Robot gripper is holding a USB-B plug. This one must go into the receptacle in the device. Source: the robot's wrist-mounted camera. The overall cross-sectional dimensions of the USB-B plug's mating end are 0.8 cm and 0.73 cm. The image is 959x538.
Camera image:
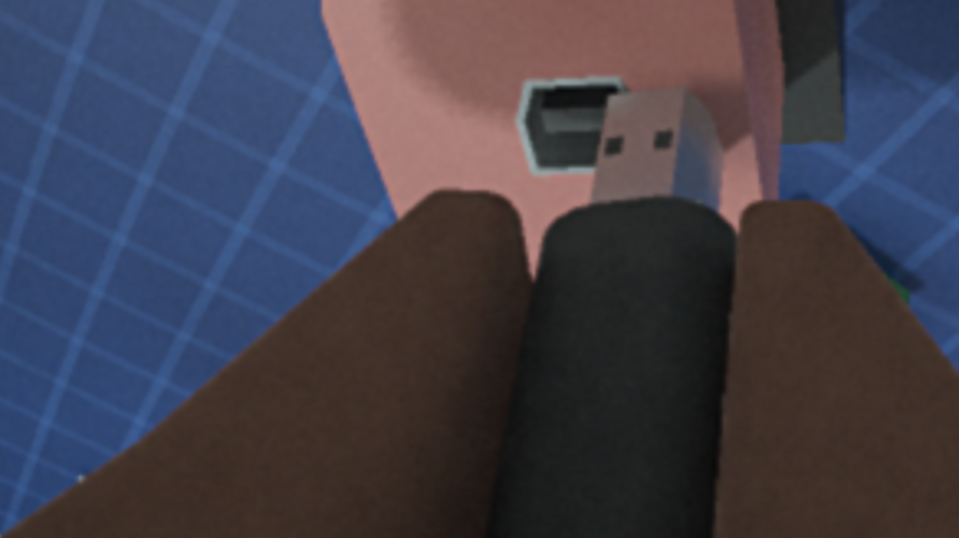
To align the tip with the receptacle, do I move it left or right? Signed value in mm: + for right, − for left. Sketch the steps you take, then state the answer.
Tip at (660, 125), receptacle at (583, 126)
Gap along the axis ≈ 0.2 mm
Pushed straight in, it lands at (660, 123)
Its miss has a component of 75.2 px right
Scale that way ≈ 13.63 px/mm
Offset = 75.2 / 13.63 = 5.5 mm
Answer: -5.5
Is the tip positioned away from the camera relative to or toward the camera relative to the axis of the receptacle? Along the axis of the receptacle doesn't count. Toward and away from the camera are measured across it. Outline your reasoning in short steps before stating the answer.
Tip at (660, 125), receptacle at (583, 126)
Gap along the axis ≈ 0.2 mm
Pushed straight in, it lands at (660, 123)
Its miss has a component of 17.0 px toward the camera
Scale that way ≈ 10.09 px/mm
Offset = 17.0 / 10.09 = 1.7 mm
Answer: toward
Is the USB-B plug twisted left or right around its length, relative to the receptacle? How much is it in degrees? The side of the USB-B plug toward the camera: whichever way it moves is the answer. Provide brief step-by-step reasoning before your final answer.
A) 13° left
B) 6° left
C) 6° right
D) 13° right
Across its tip, its midline runs from (607, 132) to (713, 118)
Matched to the receptacle, that would run from (606, 127) to (714, 122)
So it's rolled about 6° left
Answer: B
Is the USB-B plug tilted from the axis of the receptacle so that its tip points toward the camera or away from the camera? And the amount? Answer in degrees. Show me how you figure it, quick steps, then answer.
If it were straight, the USB-B plug would be seen about 42° from end-on
It's seen about 43° from end-on
Its back end leans 43 - 42 = 1° away from the camera, so its tip points toward the camera
Answer: toward, 1°
